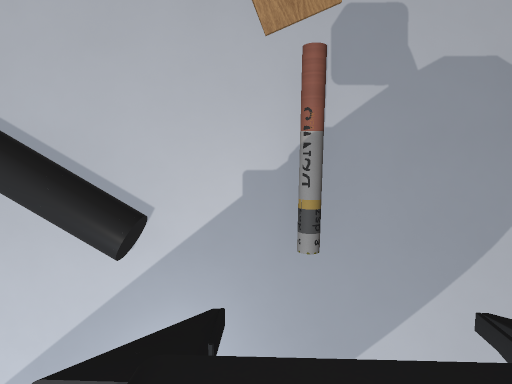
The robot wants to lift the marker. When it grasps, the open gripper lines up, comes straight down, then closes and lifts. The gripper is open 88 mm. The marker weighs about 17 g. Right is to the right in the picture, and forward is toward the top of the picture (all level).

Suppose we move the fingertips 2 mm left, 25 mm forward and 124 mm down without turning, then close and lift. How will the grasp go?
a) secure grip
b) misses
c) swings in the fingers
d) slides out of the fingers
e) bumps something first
a
